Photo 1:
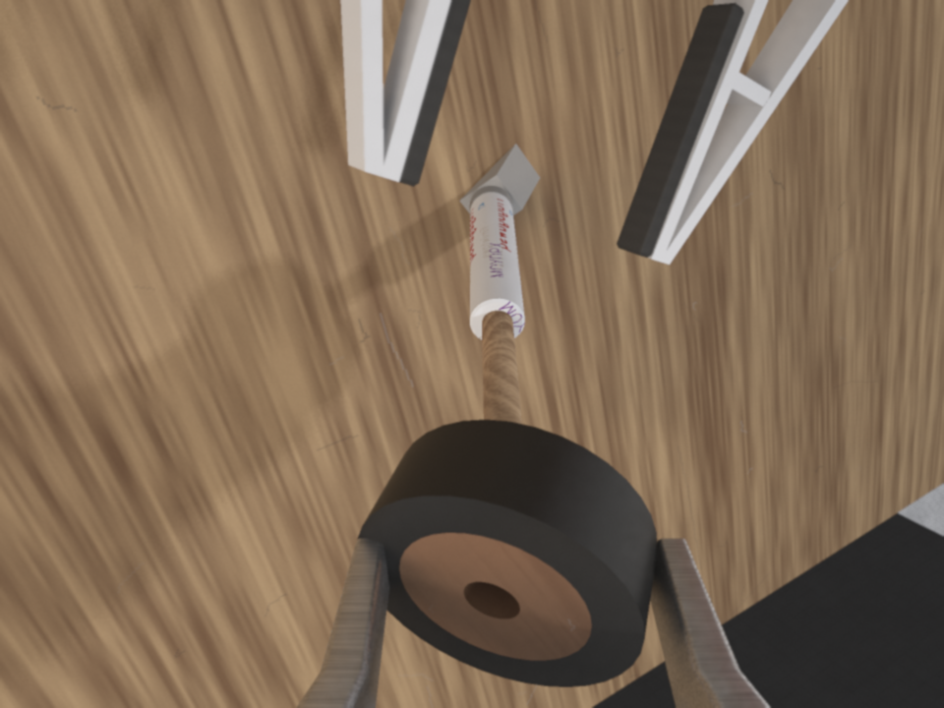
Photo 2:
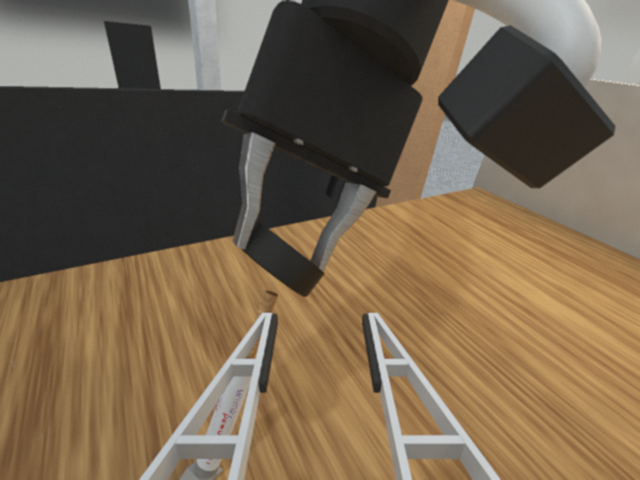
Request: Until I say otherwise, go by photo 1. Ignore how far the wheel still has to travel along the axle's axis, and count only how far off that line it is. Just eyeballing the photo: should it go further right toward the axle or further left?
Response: It should go further left.
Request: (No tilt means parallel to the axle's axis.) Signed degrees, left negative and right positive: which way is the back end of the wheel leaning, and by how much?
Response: -19°
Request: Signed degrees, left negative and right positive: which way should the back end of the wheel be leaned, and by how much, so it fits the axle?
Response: +19°
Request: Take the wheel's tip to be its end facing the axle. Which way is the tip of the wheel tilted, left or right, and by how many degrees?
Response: Right, 19 degrees
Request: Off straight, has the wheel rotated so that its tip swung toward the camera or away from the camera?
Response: Away from the camera
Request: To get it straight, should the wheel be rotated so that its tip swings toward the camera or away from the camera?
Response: Toward the camera
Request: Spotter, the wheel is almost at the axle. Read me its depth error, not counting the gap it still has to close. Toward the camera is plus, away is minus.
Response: -3 mm
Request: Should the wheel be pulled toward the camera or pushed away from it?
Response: pulled
